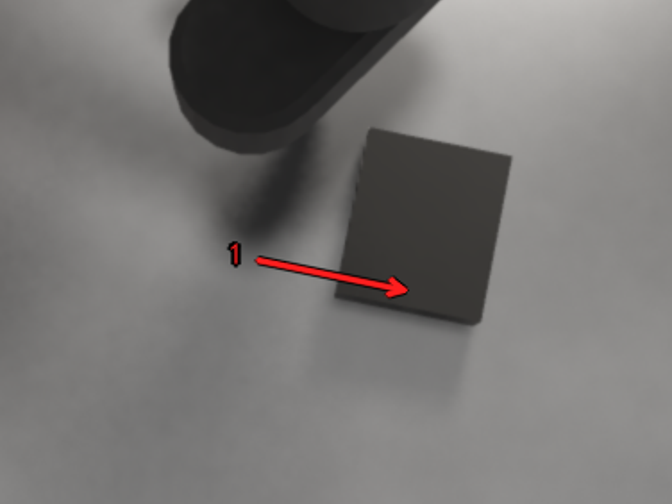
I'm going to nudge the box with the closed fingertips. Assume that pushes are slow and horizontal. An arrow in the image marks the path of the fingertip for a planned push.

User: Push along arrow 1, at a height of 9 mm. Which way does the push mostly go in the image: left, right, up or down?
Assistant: right

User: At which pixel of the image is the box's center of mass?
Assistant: (422, 227)

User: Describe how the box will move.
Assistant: It slides, and turns counterclockwise by about 30° (seen from above).
